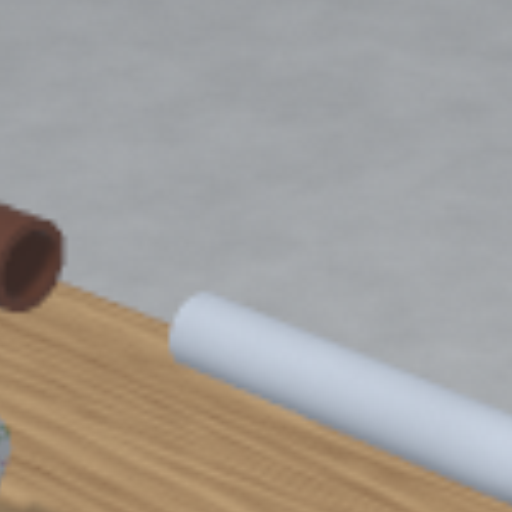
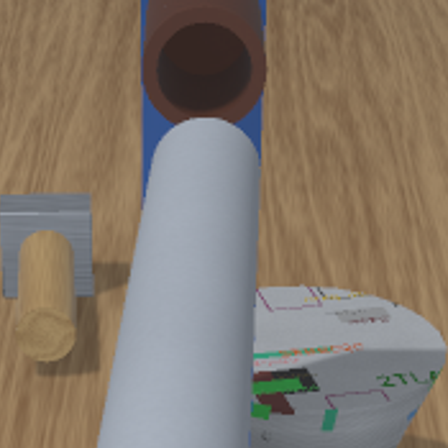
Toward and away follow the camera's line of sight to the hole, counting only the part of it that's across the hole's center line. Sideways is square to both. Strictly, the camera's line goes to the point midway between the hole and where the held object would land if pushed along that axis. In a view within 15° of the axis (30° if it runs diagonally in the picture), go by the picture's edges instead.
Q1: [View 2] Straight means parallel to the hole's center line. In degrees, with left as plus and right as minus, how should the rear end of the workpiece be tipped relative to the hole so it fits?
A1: -3°
